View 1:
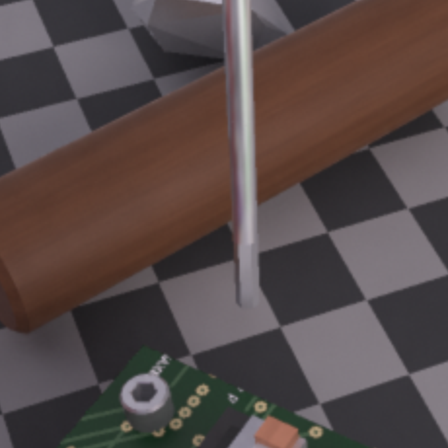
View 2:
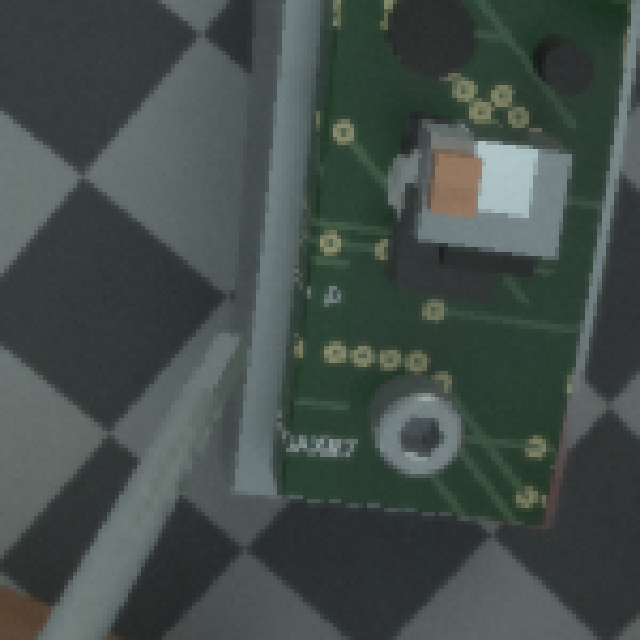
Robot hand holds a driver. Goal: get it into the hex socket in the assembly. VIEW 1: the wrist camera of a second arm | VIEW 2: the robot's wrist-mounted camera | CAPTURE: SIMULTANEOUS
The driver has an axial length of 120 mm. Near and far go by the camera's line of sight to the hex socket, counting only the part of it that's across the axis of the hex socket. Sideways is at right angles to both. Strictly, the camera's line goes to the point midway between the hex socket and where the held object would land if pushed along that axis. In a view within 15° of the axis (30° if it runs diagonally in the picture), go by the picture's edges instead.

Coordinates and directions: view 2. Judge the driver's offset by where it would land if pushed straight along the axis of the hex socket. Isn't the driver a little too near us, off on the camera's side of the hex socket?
Yes
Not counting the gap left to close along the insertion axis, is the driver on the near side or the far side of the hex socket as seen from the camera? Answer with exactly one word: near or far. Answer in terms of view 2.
near
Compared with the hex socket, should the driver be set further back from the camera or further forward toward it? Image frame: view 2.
Further back
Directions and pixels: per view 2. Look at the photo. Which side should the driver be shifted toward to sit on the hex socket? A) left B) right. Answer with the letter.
B
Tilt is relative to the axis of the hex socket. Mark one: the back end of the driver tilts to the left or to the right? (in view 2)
left
